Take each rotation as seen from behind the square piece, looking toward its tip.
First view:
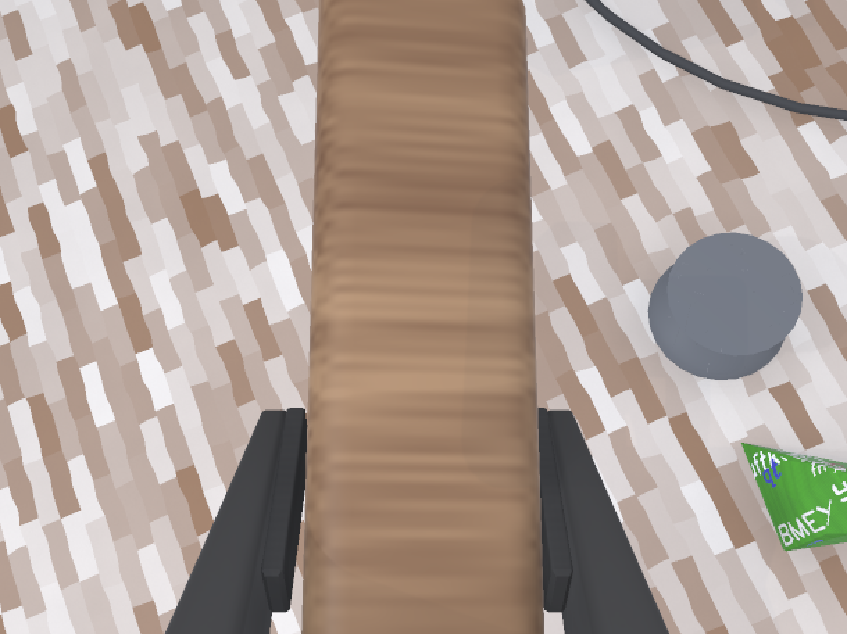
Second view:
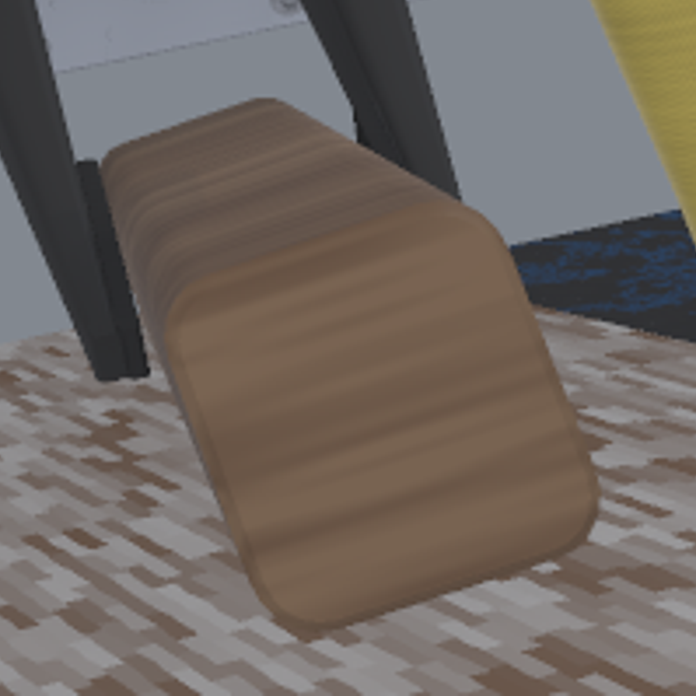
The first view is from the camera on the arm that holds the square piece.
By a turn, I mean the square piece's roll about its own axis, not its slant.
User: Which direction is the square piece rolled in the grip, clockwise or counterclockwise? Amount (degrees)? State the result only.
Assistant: Clockwise, 7°
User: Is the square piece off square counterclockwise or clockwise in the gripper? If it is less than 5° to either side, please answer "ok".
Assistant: Clockwise
